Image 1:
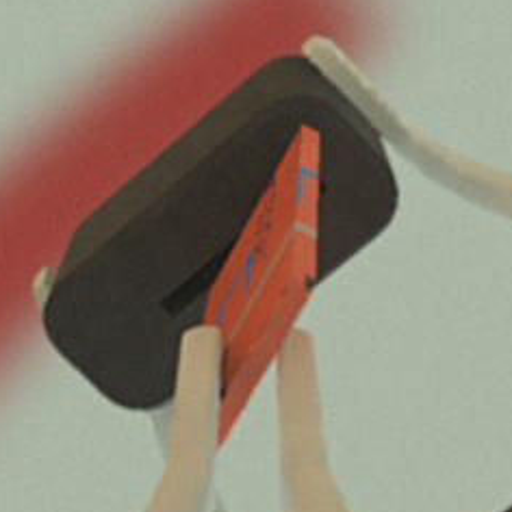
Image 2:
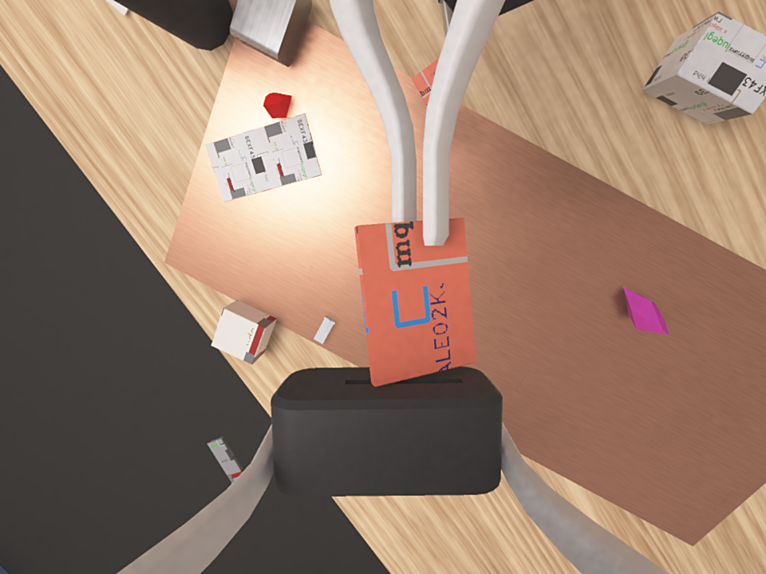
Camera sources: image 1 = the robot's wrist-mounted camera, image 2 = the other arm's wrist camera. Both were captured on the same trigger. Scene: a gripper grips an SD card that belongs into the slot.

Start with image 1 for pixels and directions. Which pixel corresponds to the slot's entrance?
[241, 246]
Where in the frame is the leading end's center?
[263, 214]
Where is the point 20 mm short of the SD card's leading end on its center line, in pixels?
[248, 314]
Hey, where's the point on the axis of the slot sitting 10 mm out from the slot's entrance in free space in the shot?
[240, 290]
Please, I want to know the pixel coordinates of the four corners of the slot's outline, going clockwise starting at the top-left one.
[158, 303], [313, 173], [327, 189], [172, 317]
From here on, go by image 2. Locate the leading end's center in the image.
[426, 373]
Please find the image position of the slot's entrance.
[403, 381]
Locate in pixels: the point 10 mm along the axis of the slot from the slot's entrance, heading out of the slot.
[403, 334]
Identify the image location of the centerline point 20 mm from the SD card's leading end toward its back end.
[417, 279]
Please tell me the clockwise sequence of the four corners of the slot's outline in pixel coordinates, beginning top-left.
[345, 379], [460, 378], [463, 383], [344, 384]
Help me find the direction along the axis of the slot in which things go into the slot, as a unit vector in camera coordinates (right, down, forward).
[0.01, 0.99, 0.11]
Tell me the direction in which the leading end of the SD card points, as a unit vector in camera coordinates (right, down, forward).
[0.10, 0.99, 0.09]
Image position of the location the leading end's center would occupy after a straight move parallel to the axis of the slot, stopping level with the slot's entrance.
[426, 378]
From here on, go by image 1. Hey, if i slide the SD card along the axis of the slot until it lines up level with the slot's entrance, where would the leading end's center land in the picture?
[262, 210]
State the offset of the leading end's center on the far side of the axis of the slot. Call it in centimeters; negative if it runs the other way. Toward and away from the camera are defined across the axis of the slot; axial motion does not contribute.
-0.46
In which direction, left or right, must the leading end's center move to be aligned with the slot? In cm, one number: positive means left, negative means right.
0.25
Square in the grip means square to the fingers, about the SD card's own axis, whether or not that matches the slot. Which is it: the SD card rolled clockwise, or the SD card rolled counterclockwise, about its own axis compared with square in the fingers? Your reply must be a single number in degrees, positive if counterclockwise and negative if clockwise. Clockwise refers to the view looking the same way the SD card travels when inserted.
-26
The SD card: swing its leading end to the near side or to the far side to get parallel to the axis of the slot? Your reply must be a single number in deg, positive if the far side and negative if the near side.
3
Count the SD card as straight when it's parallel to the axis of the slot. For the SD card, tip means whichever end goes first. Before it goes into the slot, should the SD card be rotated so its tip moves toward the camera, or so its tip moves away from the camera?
It should be rotated so its tip moves away from the camera.
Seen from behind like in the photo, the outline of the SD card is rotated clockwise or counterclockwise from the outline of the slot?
counterclockwise
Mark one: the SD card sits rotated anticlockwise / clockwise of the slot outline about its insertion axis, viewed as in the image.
anticlockwise
